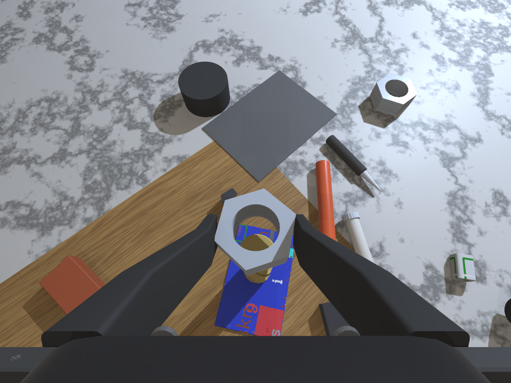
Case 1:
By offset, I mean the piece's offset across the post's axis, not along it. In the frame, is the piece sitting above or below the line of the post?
Above

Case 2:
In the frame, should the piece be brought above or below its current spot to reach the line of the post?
Below

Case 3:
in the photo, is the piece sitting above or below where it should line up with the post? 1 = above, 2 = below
1
